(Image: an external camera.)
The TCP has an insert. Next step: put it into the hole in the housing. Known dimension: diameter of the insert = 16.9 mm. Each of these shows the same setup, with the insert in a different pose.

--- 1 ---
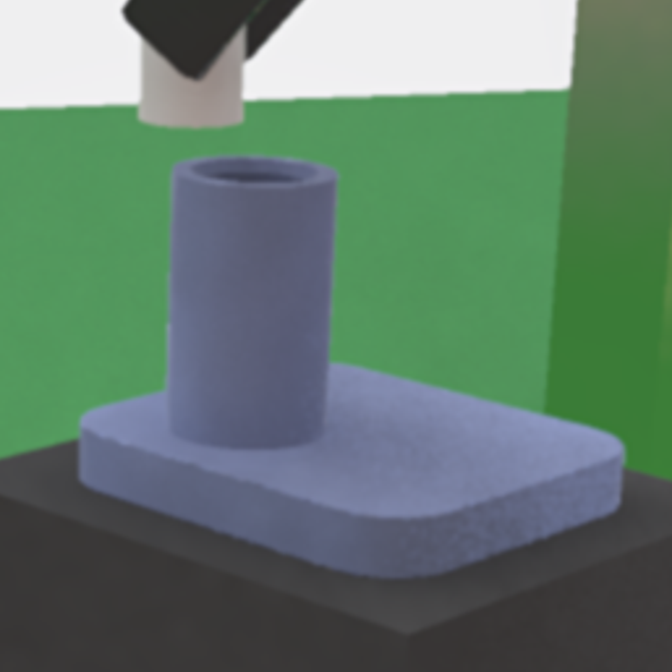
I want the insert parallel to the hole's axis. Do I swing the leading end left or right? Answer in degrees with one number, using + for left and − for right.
1

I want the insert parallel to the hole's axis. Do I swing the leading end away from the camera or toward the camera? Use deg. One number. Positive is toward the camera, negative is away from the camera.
0

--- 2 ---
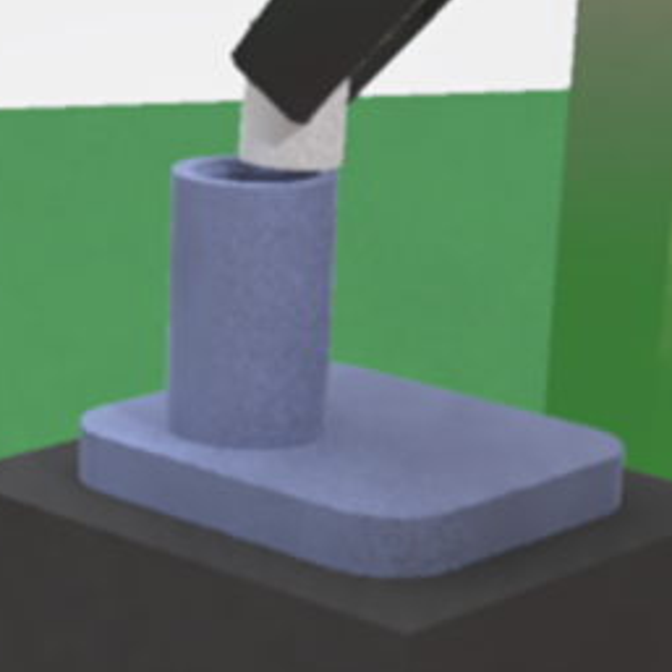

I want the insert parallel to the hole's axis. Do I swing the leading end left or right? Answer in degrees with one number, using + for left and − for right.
-2

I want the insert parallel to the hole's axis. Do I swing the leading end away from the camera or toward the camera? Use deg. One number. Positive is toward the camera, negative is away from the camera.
-1

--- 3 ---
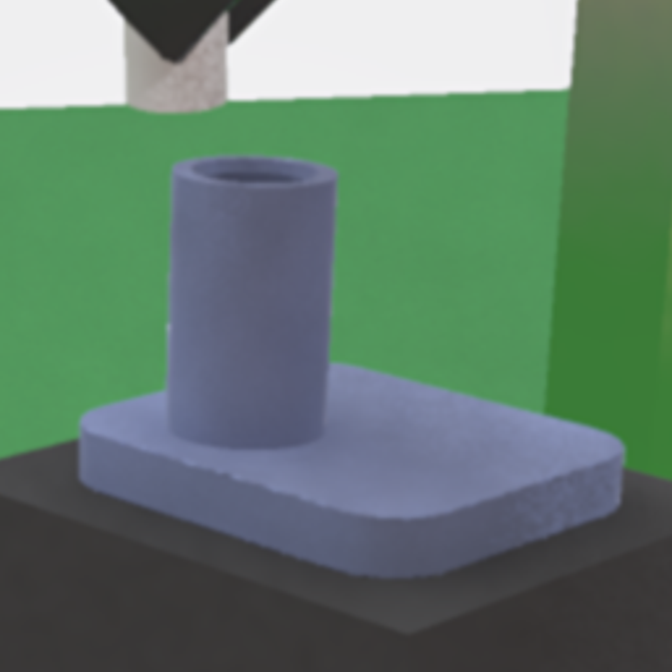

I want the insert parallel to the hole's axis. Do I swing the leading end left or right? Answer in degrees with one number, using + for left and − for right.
2

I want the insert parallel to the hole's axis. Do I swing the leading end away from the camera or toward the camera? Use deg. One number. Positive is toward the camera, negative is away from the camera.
6

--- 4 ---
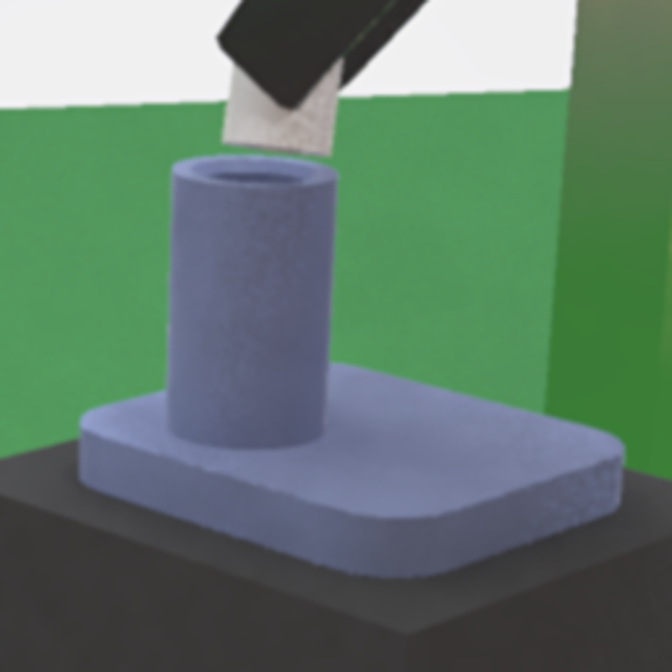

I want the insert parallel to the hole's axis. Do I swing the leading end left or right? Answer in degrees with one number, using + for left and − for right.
-5

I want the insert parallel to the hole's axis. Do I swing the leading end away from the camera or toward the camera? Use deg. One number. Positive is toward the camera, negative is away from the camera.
-13

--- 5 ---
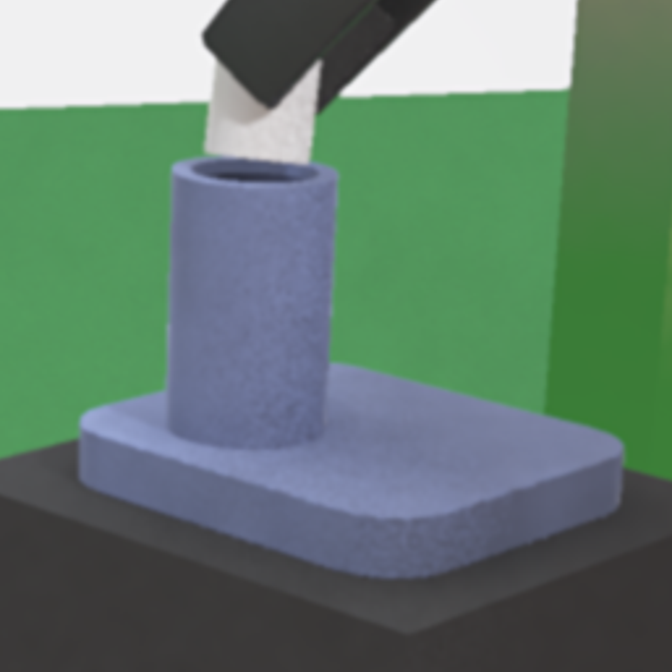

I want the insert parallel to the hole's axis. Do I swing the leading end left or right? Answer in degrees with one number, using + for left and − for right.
-4

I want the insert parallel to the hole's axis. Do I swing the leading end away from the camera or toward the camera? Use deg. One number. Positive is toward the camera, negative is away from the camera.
-10

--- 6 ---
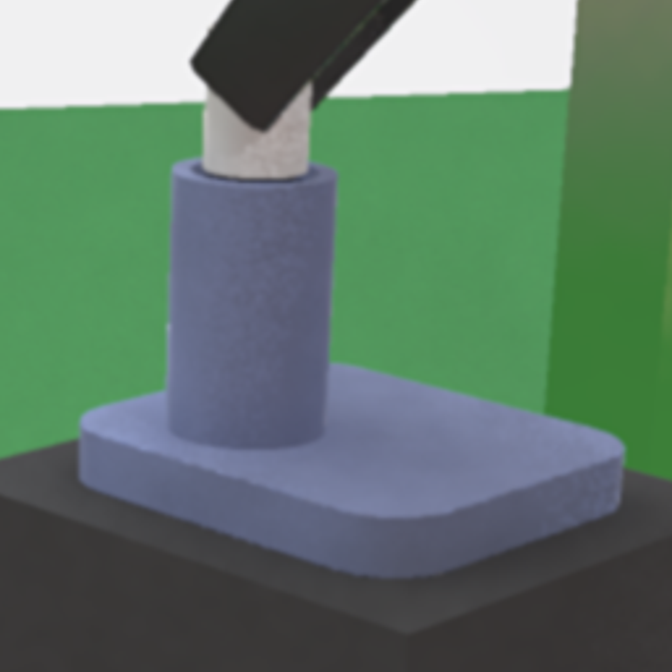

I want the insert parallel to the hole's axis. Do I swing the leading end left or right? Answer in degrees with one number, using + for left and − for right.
0

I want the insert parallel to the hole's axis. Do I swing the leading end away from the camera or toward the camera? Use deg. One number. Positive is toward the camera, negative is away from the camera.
0
